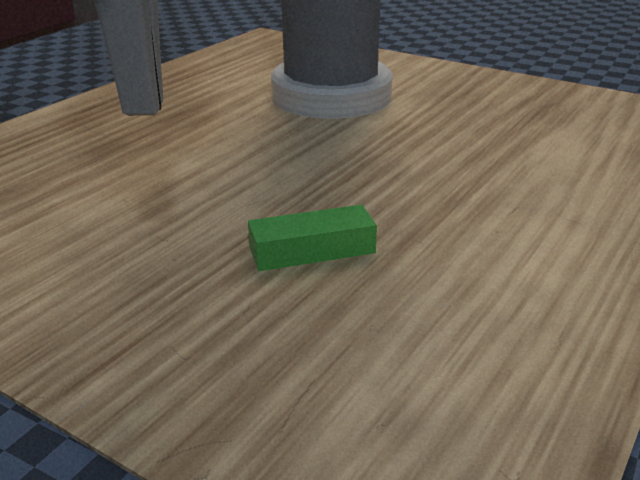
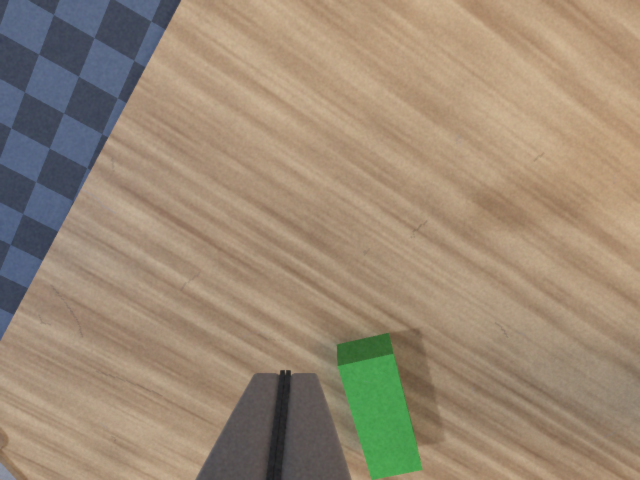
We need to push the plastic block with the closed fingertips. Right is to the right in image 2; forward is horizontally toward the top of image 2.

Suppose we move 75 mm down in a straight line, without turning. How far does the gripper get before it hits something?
All the way
